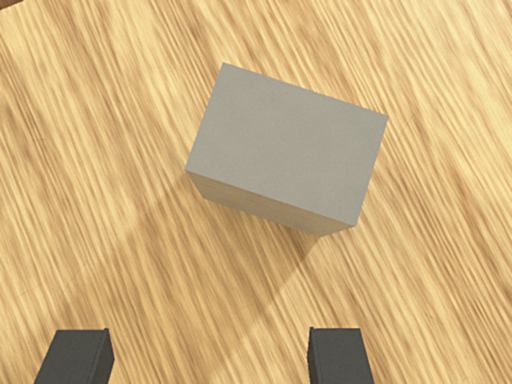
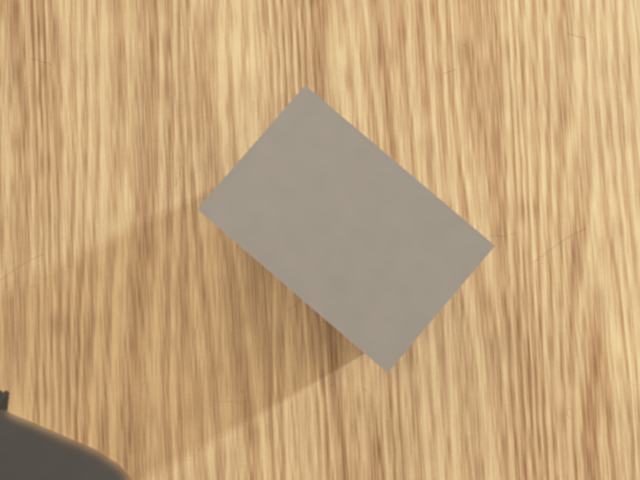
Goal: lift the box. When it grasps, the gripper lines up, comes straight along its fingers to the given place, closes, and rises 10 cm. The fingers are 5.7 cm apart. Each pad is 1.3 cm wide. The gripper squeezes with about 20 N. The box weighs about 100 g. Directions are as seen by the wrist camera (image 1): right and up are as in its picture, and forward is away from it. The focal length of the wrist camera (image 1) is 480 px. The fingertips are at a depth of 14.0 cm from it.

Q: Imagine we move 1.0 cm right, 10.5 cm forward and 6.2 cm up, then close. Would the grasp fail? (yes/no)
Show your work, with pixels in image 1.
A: Open fingertips: [194, 156] and [306, 156]
Their height above the table: 6.6 cm
Way in: a finger hits the box at [336, 219].
Answer: yes
